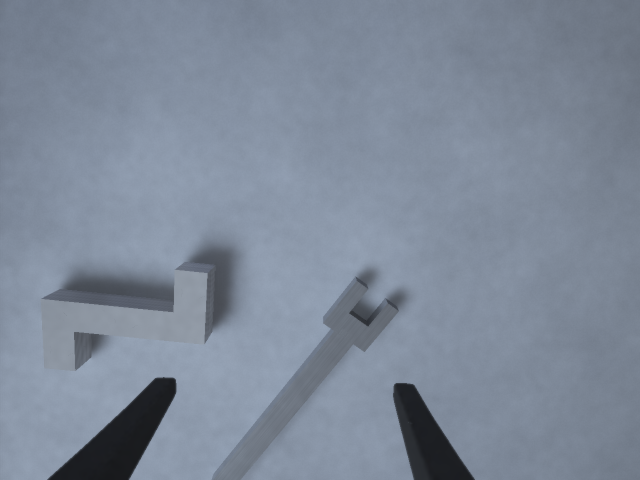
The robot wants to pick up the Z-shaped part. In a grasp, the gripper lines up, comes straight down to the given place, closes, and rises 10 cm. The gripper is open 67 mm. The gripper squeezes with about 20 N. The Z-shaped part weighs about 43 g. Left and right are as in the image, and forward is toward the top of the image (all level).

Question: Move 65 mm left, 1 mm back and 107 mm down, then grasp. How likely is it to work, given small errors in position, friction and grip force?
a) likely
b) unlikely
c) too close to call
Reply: c

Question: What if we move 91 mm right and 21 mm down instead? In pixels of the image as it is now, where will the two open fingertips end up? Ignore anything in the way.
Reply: (450, 352) and (636, 356)

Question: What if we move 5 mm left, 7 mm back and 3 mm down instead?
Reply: (167, 399) and (375, 404)
